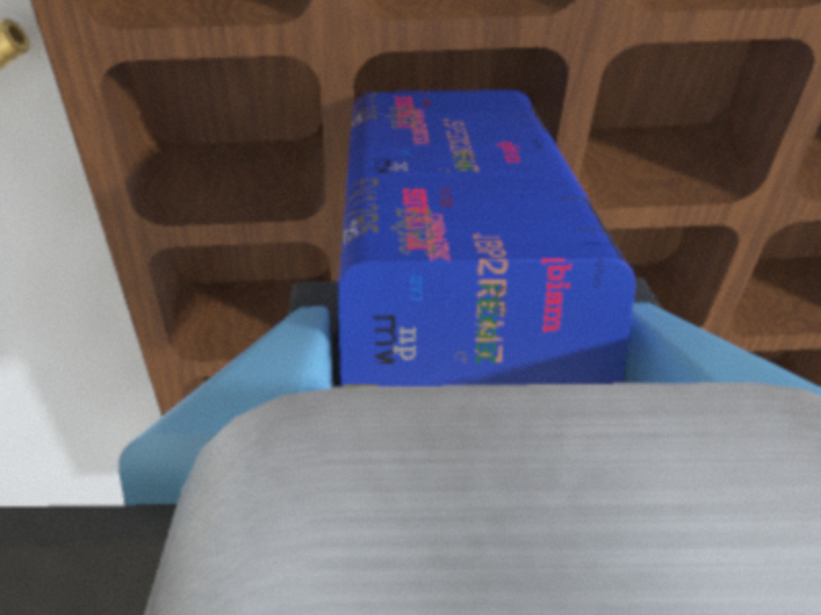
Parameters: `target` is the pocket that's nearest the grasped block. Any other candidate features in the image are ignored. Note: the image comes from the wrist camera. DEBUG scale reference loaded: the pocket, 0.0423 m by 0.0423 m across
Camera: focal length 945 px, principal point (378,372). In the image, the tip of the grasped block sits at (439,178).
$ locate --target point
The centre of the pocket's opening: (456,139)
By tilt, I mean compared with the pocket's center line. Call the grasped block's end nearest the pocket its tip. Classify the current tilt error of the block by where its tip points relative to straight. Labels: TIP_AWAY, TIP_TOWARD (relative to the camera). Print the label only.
TIP_AWAY
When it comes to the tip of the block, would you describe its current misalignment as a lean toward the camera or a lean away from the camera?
Away
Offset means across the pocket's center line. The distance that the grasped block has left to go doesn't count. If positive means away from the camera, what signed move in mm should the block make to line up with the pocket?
-1.0 mm
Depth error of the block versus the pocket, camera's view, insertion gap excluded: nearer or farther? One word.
farther
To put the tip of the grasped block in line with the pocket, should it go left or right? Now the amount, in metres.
0.0046 m right
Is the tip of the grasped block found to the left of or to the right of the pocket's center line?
Left
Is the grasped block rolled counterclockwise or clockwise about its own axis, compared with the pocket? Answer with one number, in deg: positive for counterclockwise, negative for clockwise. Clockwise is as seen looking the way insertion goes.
0.0
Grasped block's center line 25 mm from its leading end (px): (448,221)
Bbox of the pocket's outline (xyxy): [352, 45, 575, 218]
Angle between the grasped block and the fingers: 0.0°
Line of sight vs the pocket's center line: 39.4°
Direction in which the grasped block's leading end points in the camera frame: [0.00, -0.49, 0.87]
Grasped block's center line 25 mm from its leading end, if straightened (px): (453,268)
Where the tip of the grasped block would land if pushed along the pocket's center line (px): (435,147)
